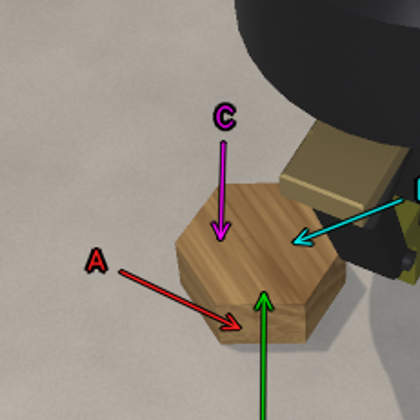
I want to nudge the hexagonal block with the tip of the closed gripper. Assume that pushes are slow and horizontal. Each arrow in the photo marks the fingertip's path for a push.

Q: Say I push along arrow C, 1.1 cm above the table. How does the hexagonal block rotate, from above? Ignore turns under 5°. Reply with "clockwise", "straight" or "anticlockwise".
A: anticlockwise
